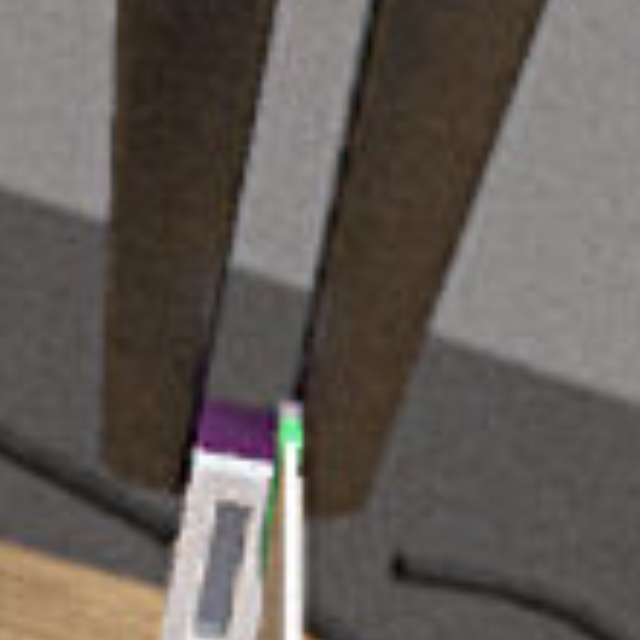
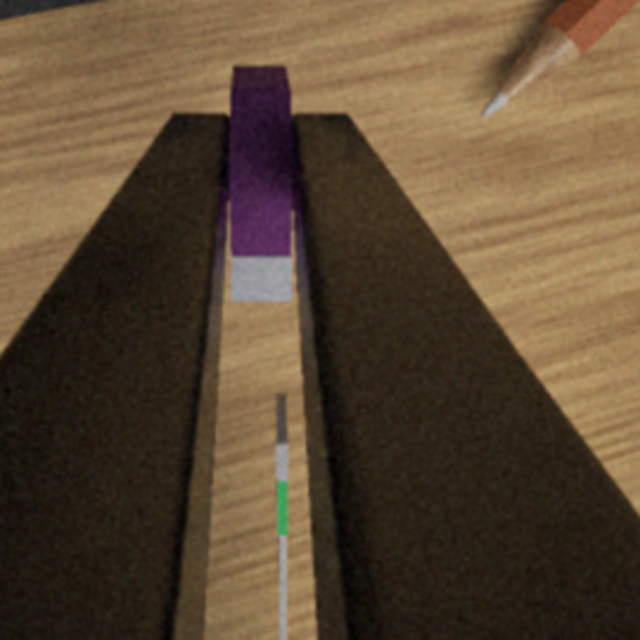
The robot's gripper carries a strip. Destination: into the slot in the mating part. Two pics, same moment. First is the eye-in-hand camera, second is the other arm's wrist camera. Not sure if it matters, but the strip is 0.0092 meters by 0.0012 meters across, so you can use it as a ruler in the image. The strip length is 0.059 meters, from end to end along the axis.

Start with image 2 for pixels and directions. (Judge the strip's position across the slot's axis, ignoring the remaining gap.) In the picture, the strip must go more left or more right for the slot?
More left

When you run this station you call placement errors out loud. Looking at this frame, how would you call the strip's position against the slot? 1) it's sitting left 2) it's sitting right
2

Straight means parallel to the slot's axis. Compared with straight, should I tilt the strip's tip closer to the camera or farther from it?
Farther from the camera.

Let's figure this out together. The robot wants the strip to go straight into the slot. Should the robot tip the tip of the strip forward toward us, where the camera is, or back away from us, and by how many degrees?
Back away from us, 3 degrees.

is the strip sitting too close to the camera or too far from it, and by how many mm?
too close to the camera, 11.2 mm

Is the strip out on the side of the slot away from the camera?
No

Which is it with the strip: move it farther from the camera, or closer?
Move it farther from the camera, 11.2 mm.
